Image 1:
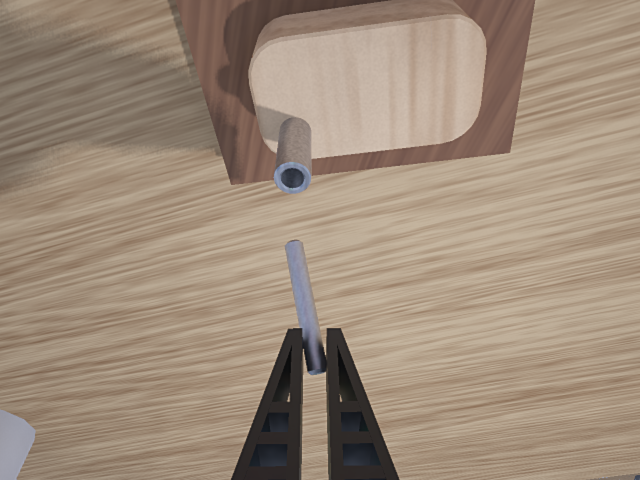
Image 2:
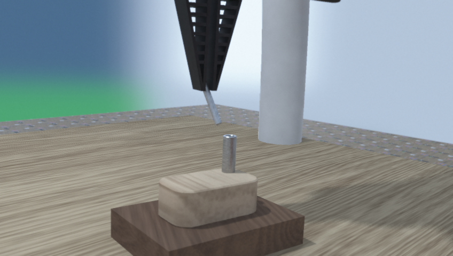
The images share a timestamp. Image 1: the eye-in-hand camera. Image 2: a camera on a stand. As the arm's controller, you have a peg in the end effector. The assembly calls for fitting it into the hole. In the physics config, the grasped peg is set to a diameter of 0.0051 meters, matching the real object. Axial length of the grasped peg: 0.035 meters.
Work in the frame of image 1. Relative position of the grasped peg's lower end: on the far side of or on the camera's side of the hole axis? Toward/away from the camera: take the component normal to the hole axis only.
Far side

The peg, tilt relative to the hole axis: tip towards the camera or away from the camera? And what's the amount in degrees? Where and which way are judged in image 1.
Towards, 26°
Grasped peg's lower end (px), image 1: (293, 242)
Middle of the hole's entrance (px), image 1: (292, 179)
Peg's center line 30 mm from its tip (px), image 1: (314, 353)
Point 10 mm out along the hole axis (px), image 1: (291, 202)
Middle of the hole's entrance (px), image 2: (230, 135)
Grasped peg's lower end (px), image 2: (218, 124)
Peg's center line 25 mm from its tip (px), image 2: (207, 93)
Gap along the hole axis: 4.8 mm
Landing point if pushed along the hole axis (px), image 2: (218, 131)
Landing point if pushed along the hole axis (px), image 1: (293, 231)

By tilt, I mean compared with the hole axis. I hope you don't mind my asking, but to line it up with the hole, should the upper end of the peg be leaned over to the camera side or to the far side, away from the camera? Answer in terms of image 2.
Camera side

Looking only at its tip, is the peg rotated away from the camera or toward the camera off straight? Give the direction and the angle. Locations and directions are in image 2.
Toward the camera, 19°

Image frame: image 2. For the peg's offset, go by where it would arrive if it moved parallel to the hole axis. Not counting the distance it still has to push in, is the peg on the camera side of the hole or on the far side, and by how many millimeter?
On the far side, 14.8 mm.

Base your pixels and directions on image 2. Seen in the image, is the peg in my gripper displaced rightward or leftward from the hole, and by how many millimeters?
Leftward, 8.2 mm

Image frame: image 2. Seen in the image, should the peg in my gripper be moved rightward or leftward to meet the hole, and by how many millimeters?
Rightward, 8.2 mm
